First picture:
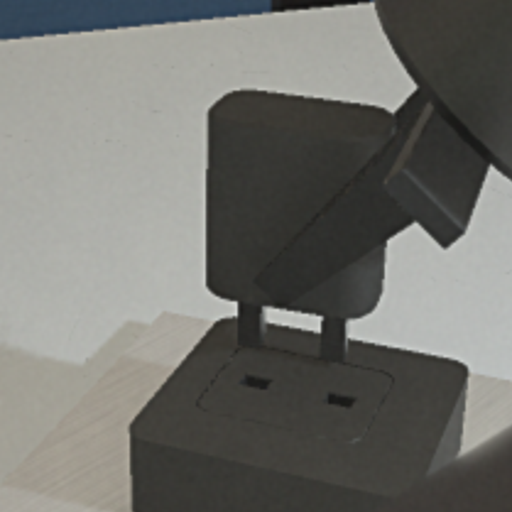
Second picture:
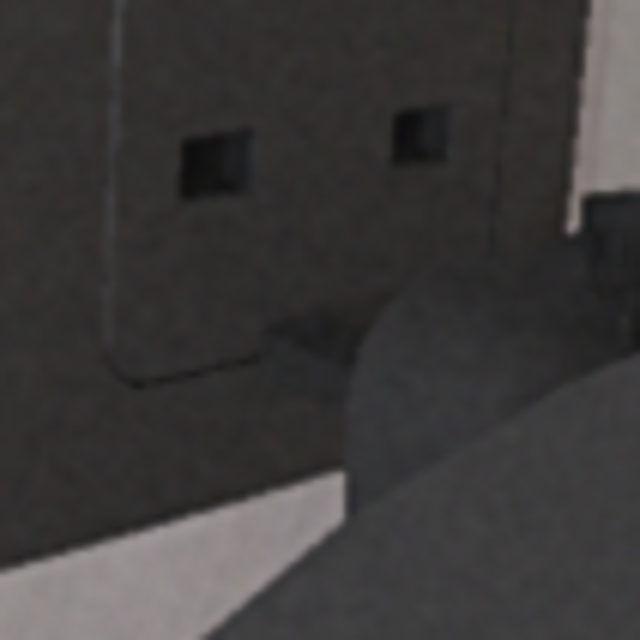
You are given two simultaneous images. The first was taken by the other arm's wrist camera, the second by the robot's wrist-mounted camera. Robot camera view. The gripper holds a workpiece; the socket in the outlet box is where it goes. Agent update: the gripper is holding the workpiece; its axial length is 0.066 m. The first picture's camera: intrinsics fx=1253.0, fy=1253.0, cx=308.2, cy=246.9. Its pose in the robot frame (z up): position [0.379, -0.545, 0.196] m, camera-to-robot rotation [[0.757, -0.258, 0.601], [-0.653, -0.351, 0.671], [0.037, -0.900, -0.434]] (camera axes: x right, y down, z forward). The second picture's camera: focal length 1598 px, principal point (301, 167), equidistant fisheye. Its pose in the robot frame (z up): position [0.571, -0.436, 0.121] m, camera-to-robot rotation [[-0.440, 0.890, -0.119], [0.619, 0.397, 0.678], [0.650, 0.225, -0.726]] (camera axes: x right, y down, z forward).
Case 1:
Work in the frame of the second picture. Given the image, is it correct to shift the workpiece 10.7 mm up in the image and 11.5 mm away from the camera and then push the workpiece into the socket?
No. That move goes the wrong way. Turn the workpiece 3° clockwise, as seen from its tail end. Shift the workpiece 10.7 mm up in the image and 11.5 mm towards the camera. Then push it straight in.
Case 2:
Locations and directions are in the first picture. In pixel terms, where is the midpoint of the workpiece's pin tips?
(291, 351)
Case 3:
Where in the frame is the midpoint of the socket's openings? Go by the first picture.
(297, 390)
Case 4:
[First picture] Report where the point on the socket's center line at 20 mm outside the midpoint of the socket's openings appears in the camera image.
(299, 319)
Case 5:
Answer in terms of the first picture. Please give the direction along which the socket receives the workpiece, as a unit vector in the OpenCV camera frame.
[-0.04, 0.90, 0.43]
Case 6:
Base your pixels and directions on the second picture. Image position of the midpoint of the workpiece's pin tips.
(387, 310)
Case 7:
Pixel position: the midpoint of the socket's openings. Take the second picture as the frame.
(327, 150)
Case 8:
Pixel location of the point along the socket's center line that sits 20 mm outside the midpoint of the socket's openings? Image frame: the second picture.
(512, 210)
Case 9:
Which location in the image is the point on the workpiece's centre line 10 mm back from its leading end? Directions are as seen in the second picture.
(472, 345)
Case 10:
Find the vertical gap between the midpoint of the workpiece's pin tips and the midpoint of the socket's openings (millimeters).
1.9
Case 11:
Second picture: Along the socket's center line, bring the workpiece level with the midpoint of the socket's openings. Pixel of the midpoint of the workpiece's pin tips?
(372, 304)
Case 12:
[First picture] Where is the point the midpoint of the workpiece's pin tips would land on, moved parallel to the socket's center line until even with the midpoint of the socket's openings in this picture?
(291, 357)
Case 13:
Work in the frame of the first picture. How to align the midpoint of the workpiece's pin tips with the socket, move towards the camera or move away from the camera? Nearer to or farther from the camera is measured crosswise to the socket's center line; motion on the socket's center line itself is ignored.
towards
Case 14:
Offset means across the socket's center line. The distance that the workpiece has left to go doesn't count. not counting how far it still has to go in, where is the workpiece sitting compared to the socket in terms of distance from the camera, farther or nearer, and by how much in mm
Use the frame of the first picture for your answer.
farther, 15.6 mm
